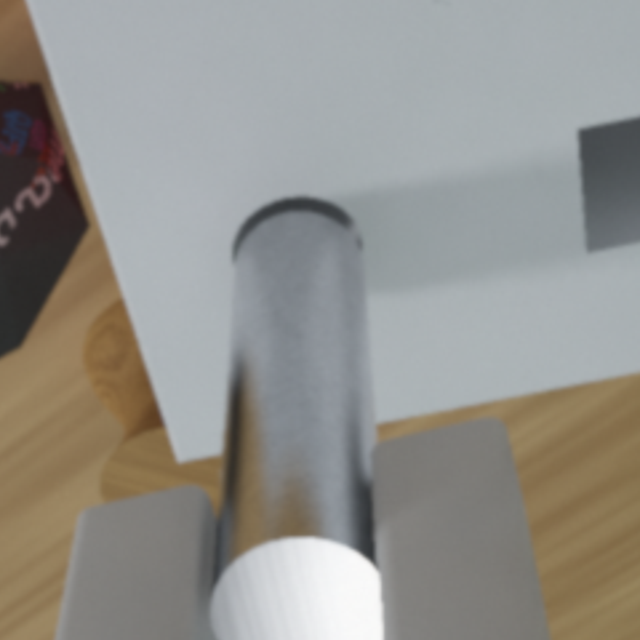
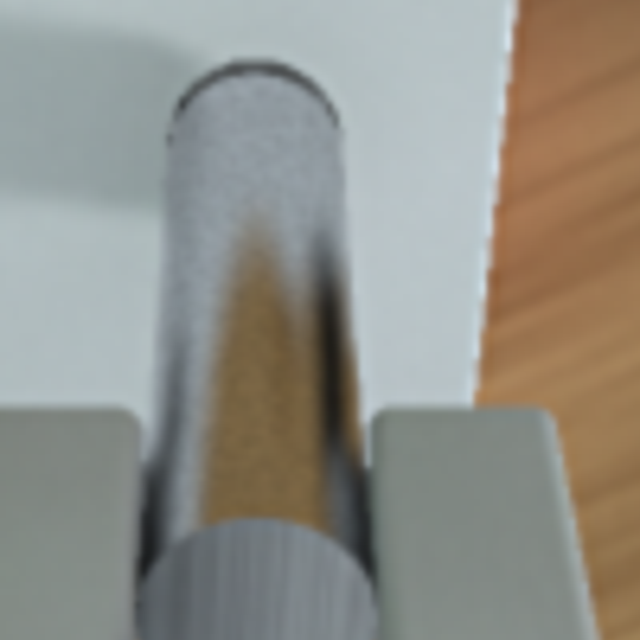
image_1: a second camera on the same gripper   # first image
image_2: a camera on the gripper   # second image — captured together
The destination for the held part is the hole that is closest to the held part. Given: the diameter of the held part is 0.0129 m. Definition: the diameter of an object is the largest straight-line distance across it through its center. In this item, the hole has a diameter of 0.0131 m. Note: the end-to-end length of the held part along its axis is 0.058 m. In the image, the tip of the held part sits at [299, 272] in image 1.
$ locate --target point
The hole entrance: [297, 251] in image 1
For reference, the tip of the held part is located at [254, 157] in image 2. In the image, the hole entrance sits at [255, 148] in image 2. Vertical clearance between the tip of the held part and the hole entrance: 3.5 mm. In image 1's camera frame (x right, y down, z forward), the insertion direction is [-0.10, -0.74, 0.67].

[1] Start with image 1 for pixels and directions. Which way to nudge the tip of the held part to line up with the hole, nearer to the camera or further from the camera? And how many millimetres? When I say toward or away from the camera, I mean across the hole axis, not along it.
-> 0.0 mm

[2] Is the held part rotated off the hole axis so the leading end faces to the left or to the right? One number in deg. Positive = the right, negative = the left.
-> 3

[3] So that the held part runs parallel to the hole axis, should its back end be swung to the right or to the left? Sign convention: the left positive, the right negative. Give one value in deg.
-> -3

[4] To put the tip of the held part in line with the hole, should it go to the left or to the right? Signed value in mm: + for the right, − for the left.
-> 0.1

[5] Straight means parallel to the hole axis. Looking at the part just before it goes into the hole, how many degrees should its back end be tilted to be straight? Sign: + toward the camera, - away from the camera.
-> -14°
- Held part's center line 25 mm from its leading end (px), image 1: [299, 395]
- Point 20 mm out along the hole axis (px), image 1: [317, 384]
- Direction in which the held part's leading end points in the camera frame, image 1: [-0.01, -0.57, 0.82]
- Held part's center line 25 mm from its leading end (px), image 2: [255, 323]
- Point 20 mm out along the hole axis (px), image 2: [246, 204]
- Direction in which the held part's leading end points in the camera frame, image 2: [-0.01, -0.57, 0.82]
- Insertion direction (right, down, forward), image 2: [0.02, -0.35, 0.94]
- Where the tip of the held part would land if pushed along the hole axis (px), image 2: [256, 148]
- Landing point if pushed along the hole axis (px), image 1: [296, 251]

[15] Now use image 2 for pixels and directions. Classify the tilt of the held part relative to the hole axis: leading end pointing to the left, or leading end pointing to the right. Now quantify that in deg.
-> 2° left

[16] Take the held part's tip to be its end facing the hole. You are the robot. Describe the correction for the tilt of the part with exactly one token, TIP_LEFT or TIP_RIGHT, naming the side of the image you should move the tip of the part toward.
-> TIP_RIGHT
